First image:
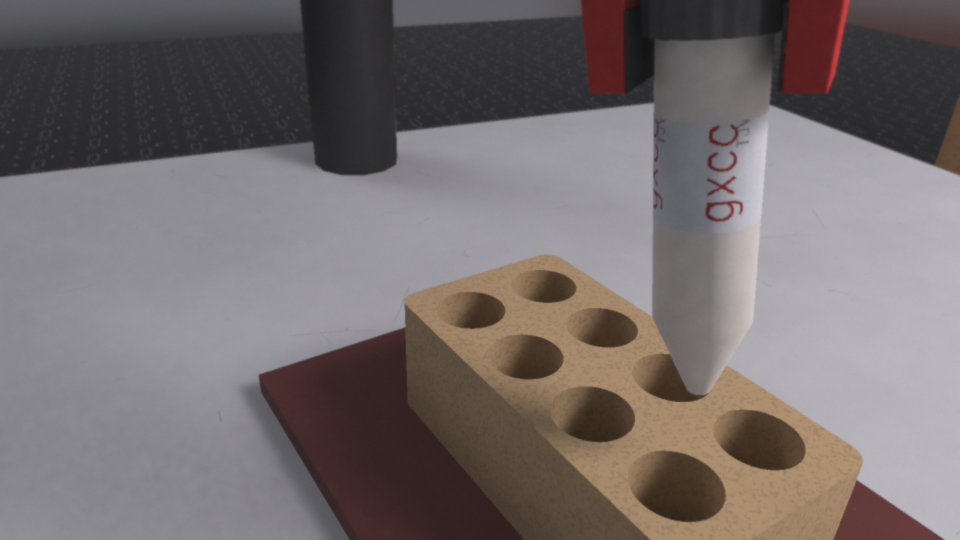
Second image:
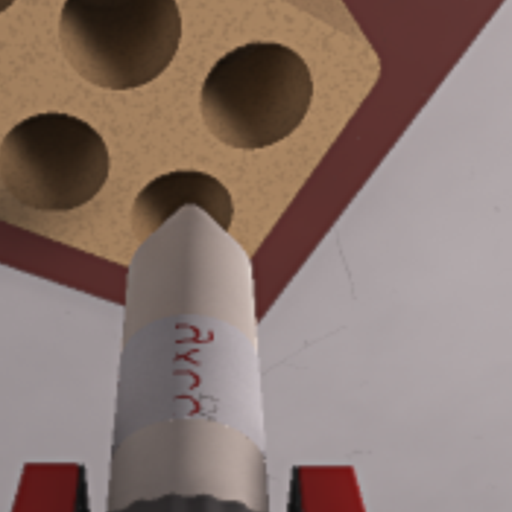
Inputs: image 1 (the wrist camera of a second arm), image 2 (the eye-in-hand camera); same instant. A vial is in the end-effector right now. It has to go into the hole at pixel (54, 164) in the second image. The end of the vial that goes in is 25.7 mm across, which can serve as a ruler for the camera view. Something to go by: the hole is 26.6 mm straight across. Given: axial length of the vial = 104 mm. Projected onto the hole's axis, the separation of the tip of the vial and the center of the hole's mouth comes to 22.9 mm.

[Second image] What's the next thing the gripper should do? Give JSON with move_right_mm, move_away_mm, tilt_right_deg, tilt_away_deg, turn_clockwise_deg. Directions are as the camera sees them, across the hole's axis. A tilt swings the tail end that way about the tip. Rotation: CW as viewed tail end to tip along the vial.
{"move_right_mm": -29.4, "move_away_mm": -5.0, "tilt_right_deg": 8, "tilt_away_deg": 2, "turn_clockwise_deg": 0}
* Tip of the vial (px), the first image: [698, 388]
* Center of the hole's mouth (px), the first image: [592, 412]
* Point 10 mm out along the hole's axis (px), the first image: [595, 387]
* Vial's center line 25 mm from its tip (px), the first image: [701, 309]
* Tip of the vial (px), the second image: [190, 217]
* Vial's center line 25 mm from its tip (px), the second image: [189, 283]
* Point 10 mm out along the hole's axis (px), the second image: [55, 186]
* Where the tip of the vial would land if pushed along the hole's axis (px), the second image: [177, 164]
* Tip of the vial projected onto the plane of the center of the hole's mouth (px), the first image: [684, 449]
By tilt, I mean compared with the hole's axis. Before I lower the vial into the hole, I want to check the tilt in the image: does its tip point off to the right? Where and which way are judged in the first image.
Yes
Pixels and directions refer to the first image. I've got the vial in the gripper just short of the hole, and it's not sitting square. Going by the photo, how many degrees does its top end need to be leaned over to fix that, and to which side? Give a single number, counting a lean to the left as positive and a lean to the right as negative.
-8°
